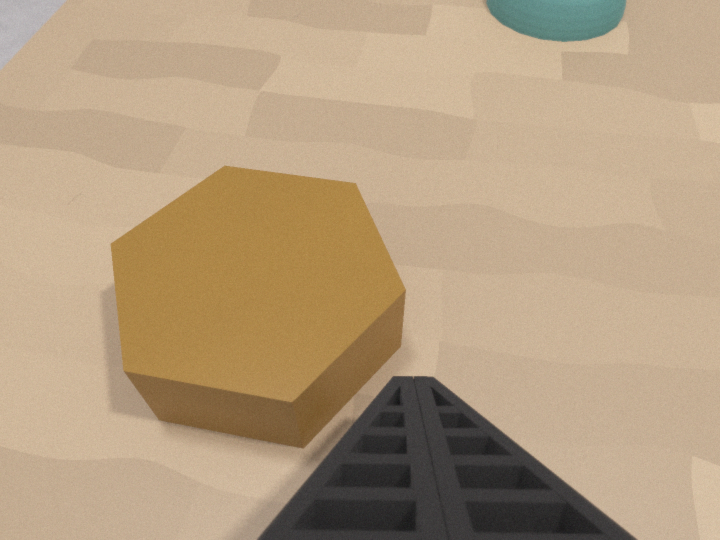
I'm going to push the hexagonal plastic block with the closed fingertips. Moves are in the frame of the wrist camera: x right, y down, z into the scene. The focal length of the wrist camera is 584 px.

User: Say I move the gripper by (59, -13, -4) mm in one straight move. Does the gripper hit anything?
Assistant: No

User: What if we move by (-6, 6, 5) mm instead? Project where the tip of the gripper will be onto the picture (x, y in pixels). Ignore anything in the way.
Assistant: (388, 420)

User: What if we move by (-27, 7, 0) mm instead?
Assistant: (298, 431)

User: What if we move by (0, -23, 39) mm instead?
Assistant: (401, 298)

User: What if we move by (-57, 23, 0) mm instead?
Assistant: (176, 500)

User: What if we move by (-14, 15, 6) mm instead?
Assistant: (354, 455)
